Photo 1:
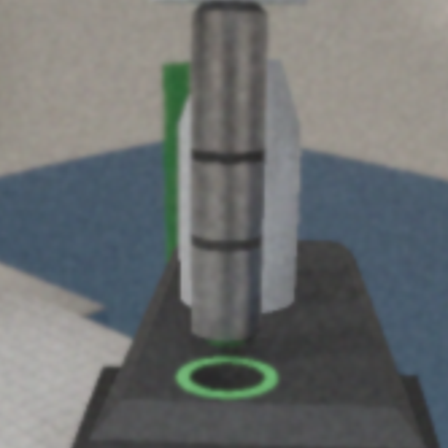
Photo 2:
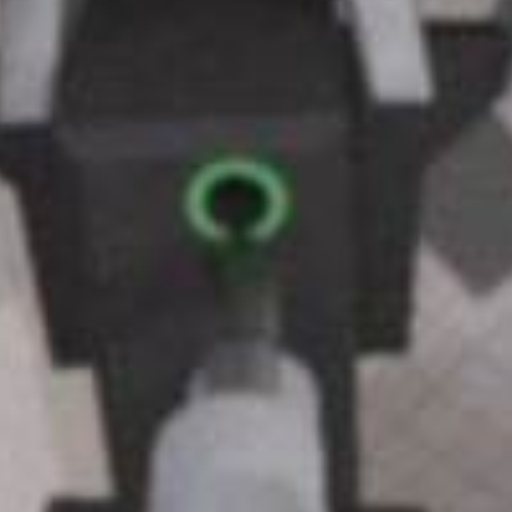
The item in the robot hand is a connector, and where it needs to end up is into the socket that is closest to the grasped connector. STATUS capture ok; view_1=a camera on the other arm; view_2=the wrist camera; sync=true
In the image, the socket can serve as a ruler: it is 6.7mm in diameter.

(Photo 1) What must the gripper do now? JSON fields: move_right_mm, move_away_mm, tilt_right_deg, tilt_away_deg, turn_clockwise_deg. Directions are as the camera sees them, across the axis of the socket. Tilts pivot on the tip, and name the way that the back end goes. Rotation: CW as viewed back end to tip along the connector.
{"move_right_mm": 0.1, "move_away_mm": -4.8, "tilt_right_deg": 0, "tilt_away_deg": 1, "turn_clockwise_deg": 0}
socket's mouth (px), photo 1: x=227, y=376
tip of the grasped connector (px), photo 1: x=225, y=337
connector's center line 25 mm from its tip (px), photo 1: x=229, y=60
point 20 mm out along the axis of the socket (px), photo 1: x=230, y=145
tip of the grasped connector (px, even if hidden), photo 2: x=243, y=255
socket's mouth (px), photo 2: x=236, y=202
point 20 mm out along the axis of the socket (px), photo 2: x=232, y=326
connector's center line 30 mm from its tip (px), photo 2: x=238, y=460
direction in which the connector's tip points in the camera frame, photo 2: [0.05, -0.71, 0.70]
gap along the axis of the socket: 1.8 mm
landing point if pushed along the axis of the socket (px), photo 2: x=244, y=245
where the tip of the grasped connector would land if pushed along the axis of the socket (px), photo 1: x=225, y=356
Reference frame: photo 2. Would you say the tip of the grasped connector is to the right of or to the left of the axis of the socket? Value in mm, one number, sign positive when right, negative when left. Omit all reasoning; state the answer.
0.8
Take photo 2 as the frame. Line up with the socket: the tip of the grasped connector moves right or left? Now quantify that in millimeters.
left, 0.8 mm
